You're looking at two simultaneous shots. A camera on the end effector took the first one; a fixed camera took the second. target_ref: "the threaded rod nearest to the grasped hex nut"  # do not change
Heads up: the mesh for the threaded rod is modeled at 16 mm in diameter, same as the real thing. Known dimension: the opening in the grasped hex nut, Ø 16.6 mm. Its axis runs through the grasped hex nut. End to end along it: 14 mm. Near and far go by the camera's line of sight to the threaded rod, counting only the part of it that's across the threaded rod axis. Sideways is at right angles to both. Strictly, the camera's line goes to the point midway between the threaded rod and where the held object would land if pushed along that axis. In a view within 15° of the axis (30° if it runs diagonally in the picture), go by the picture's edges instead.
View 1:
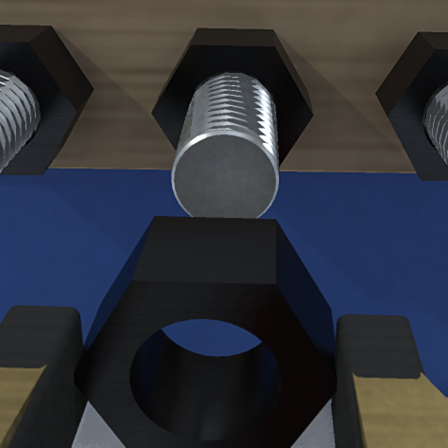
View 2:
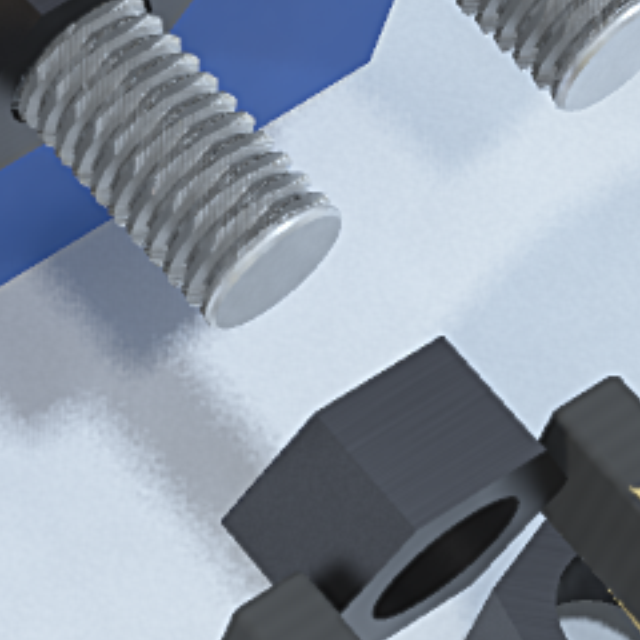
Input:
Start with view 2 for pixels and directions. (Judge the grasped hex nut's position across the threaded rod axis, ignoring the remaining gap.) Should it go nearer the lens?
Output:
Yes

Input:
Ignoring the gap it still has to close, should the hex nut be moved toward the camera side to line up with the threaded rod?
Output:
Yes

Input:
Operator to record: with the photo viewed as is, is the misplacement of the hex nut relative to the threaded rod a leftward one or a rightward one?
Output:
Leftward

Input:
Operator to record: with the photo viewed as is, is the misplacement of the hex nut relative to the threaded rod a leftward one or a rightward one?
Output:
Leftward

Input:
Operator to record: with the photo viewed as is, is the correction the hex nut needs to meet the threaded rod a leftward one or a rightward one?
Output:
Rightward
